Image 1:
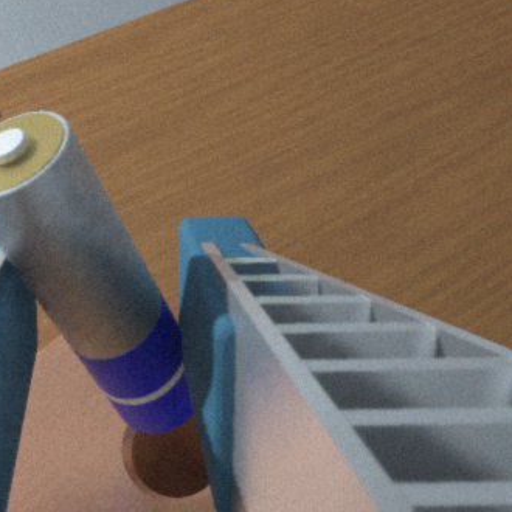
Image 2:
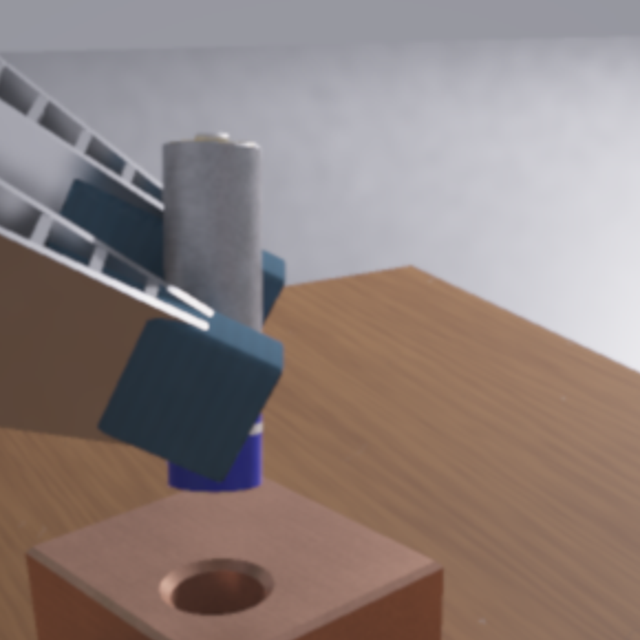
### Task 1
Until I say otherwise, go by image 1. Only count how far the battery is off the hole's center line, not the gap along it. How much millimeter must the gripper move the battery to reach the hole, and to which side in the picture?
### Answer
1.3 mm to the right
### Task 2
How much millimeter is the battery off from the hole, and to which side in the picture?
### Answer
1.3 mm to the left
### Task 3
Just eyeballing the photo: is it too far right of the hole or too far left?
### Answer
It's too far left.
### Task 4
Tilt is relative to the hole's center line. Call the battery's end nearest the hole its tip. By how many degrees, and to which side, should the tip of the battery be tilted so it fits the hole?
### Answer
15° to the left
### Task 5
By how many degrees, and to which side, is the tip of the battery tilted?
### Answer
15° to the right
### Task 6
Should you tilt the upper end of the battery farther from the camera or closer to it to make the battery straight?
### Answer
closer
